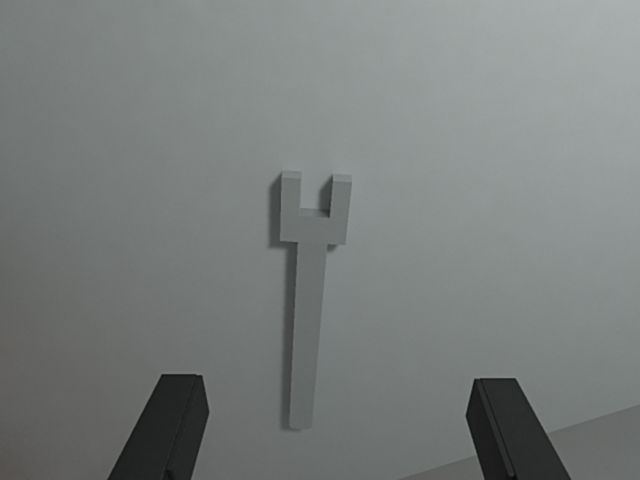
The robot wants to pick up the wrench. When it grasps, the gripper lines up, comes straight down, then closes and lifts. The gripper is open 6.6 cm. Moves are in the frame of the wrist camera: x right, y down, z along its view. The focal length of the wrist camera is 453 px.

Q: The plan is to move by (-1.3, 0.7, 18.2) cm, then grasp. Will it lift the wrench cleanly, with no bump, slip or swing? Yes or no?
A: Yes

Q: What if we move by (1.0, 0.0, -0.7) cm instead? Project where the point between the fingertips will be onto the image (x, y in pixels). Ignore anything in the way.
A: (381, 404)

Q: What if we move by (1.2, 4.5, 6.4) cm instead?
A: (362, 455)

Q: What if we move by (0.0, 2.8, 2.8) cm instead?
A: (333, 453)

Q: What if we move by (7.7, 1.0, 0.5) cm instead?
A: (629, 425)
